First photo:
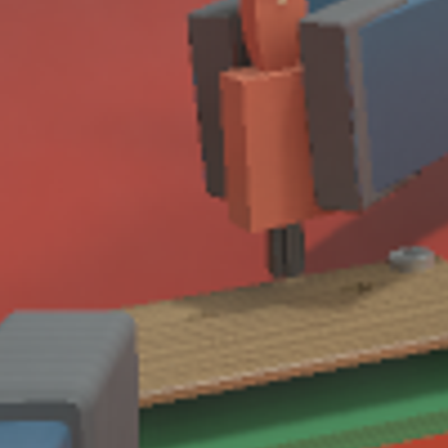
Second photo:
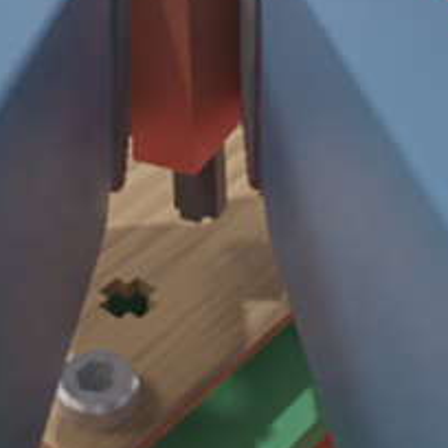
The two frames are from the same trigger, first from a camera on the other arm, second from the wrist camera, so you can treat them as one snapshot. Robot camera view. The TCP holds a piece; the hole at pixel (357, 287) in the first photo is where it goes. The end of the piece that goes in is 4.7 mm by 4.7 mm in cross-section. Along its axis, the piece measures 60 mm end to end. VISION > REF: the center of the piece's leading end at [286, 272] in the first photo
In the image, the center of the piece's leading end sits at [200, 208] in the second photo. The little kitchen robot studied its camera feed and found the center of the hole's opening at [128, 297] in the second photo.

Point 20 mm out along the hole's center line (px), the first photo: [344, 148]
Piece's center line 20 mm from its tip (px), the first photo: [279, 132]
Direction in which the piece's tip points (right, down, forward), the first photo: [0.02, 0.96, 0.28]
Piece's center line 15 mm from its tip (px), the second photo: [194, 63]
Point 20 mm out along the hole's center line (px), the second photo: [137, 98]
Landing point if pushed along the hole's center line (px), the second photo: [198, 245]
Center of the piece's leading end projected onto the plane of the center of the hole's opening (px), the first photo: [289, 300]
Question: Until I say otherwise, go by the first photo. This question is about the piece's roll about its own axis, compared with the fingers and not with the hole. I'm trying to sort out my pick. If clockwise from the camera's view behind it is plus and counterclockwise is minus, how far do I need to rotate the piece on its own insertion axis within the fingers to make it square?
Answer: -27°
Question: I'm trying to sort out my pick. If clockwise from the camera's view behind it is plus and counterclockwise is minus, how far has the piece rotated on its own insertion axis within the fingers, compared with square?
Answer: 27°
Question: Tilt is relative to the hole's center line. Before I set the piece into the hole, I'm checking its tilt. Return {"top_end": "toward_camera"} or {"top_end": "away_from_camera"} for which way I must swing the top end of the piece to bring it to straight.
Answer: {"top_end": "away_from_camera"}
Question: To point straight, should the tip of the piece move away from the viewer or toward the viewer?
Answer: toward
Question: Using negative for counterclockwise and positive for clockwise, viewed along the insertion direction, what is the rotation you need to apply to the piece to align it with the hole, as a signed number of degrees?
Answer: +13°
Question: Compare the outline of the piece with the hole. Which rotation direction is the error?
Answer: Counterclockwise
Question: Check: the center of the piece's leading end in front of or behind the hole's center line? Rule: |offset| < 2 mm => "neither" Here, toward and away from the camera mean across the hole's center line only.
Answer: In front
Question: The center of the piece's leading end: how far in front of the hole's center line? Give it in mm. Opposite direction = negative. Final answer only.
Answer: 3
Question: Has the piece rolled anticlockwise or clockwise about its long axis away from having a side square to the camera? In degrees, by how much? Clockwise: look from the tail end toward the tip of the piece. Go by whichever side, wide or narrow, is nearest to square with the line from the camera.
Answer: Unclear from this view: somewhere between 20° clockwise and 41° anticlockwise. A closer look or another angle would help.
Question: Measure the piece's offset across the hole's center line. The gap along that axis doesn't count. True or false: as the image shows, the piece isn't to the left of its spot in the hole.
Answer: False
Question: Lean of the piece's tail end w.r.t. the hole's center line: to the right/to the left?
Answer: Right
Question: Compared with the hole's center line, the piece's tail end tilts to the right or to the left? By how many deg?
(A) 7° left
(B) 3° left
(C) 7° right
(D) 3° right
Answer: D
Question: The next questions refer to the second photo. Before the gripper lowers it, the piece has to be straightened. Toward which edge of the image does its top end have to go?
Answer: Right
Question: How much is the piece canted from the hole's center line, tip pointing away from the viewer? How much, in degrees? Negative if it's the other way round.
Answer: -3
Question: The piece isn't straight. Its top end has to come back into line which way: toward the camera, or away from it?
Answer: toward
